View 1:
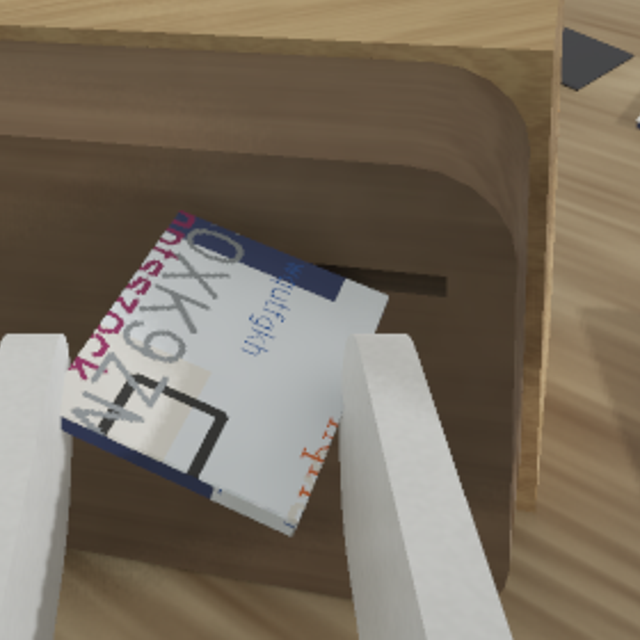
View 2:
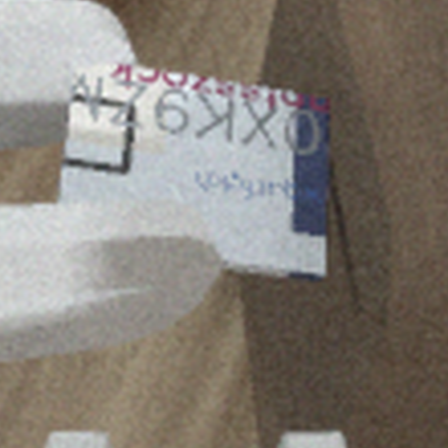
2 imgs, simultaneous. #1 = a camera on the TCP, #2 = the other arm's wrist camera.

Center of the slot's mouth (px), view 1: (331, 275)
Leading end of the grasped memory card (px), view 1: (281, 258)
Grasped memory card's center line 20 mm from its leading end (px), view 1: (214, 380)
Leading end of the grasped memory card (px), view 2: (326, 187)
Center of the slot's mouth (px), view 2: (343, 237)
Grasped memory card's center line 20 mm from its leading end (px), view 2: (164, 162)
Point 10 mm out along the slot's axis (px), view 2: (263, 235)
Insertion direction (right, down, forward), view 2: [0.99, 0.04, 0.16]
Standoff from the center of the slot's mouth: 2.2 mm
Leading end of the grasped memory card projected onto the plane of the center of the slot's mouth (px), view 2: (343, 188)
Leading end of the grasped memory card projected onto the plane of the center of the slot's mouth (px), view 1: (285, 245)
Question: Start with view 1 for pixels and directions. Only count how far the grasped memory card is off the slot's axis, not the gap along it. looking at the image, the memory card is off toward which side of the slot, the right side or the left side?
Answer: the left side
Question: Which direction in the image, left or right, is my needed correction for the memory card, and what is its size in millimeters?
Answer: Right, 5.7 mm
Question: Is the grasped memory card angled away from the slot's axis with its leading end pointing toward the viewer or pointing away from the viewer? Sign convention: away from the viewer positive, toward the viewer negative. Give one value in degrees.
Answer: 3
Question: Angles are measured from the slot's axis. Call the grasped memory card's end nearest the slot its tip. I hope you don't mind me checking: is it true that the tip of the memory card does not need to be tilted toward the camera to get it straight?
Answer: No
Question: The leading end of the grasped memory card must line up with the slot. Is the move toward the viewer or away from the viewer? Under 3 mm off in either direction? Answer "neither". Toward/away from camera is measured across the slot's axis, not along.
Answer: neither
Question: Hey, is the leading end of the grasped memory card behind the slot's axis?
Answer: No
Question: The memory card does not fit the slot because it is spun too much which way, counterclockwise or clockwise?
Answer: clockwise
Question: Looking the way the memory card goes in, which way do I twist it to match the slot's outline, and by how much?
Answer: Counterclockwise, 17°
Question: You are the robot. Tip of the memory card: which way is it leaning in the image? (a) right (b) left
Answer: a
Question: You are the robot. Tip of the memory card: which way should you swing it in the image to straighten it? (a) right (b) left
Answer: b
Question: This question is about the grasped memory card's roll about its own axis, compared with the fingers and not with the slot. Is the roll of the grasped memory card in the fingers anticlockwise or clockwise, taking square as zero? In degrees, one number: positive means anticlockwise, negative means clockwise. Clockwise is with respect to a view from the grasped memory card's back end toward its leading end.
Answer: -12
